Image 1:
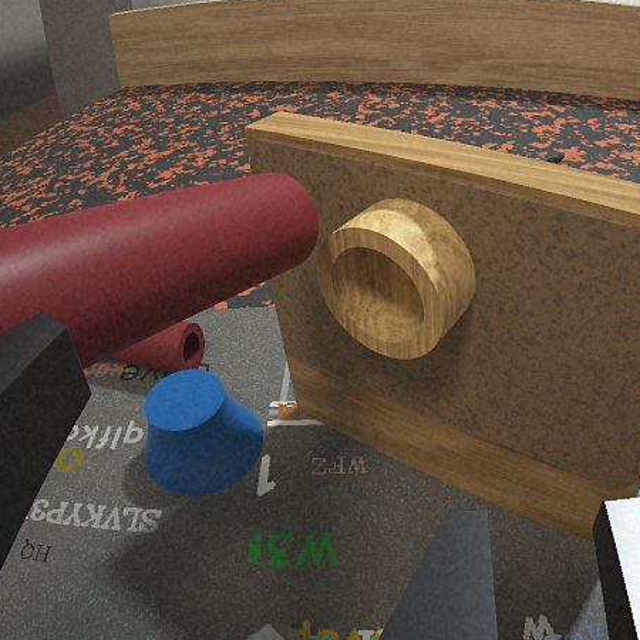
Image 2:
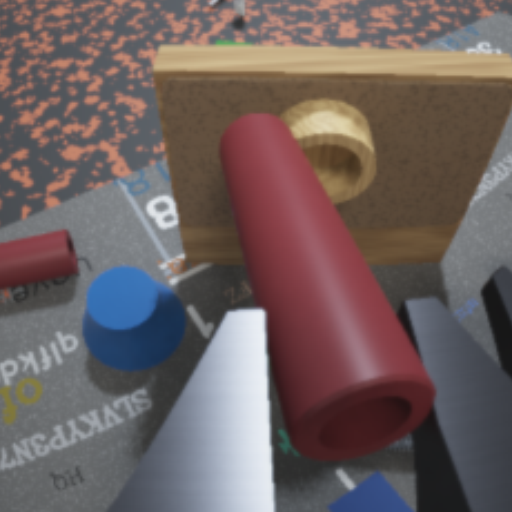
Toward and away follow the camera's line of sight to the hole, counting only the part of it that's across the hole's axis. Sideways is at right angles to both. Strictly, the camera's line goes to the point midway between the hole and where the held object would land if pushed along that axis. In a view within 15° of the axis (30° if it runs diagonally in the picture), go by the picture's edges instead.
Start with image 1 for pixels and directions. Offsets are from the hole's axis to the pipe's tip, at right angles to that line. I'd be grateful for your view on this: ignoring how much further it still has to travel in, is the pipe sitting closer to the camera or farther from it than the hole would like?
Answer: farther
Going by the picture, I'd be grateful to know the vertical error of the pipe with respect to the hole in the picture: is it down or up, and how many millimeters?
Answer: Up, 32.2 mm
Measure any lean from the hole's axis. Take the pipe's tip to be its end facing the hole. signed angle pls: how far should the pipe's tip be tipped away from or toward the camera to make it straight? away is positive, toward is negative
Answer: -21°
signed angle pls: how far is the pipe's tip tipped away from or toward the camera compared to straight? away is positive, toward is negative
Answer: +21°
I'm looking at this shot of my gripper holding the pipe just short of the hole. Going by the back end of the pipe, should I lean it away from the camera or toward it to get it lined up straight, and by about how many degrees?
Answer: Away from the camera, 21°
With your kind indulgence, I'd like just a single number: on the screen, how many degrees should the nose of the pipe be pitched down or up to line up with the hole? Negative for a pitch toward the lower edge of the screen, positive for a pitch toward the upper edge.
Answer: +6°
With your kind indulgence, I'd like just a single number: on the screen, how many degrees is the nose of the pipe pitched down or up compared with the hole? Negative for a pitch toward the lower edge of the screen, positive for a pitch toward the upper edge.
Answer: -6°
